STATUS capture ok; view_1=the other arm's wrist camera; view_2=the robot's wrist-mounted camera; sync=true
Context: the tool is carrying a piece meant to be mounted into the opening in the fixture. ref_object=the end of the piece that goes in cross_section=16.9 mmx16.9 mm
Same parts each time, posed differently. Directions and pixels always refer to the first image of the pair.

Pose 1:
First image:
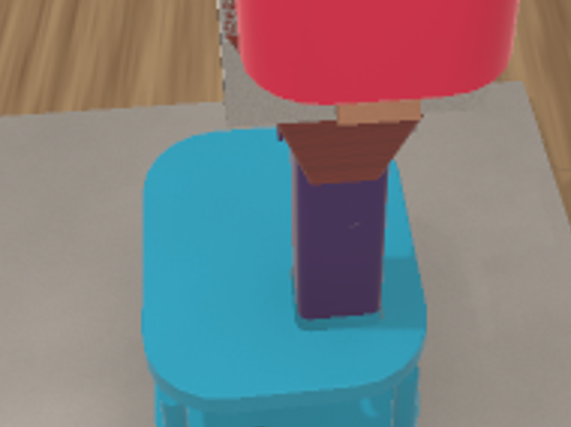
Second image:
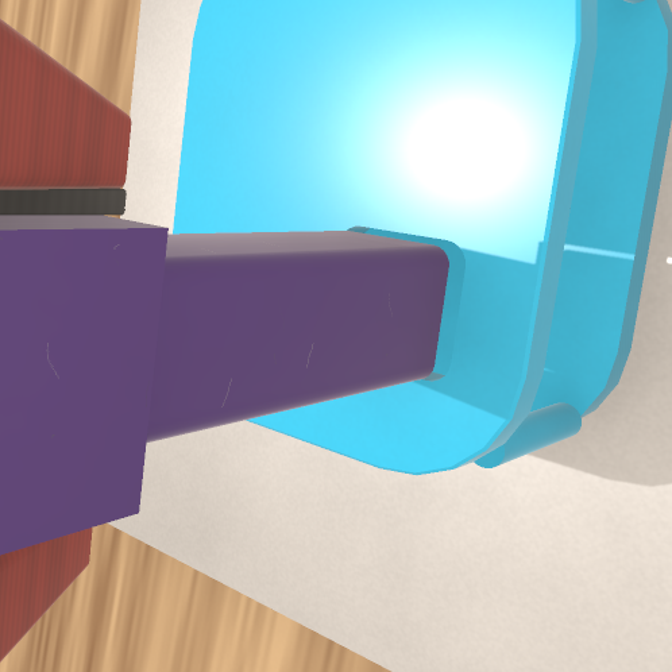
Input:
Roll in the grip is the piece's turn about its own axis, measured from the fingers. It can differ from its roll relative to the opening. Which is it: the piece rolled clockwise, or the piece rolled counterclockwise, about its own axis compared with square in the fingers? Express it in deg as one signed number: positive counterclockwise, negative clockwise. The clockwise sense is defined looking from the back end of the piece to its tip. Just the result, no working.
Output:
0.0

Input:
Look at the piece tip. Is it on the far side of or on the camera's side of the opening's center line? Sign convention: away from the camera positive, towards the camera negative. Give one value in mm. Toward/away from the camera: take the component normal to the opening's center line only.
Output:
0.0

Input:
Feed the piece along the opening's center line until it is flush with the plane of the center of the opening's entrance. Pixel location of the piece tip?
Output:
(336, 292)

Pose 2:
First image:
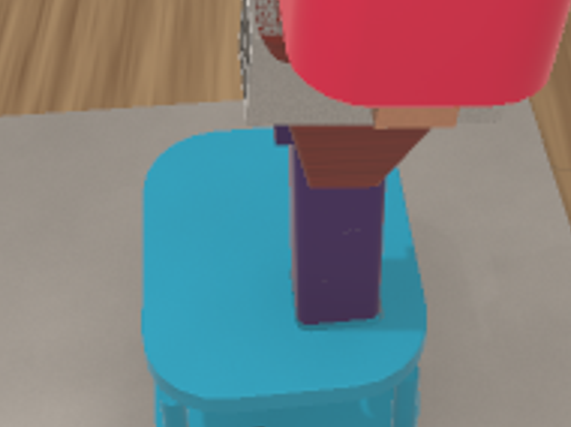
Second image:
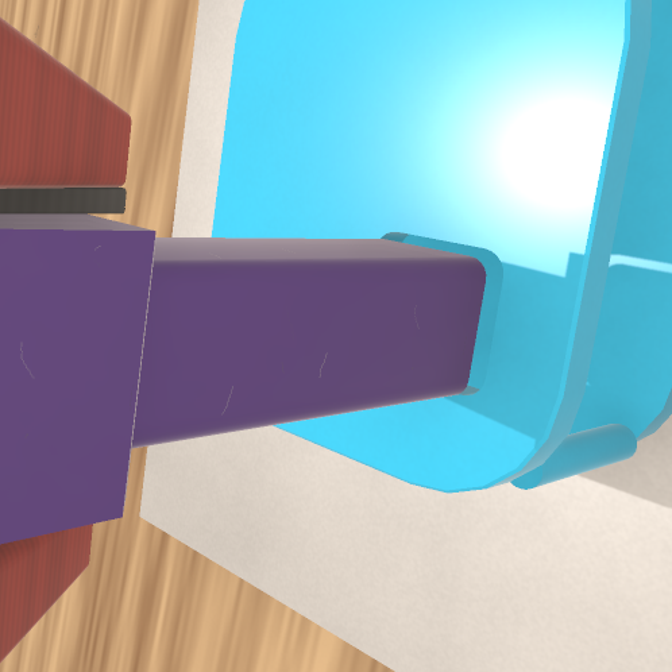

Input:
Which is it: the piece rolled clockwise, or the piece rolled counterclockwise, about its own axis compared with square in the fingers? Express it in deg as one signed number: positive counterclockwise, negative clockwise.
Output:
-0.9

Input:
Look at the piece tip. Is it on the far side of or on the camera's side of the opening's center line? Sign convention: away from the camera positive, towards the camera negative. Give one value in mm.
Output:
-0.5

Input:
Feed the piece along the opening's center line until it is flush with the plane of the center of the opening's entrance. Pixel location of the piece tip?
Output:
(334, 294)
